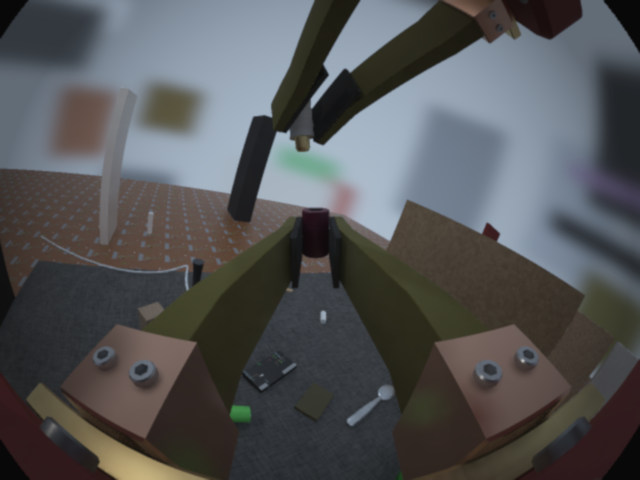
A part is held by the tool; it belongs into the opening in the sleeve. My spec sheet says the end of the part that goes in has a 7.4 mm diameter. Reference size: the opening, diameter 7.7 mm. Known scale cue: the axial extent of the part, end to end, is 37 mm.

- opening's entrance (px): [315, 209]
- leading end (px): [303, 151]
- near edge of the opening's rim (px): [315, 211]
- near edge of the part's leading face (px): [303, 150]
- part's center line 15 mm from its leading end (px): [300, 123]
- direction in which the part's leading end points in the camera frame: [0.09, 0.98, 0.20]
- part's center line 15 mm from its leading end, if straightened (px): [303, 122]
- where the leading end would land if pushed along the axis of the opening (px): [303, 209]
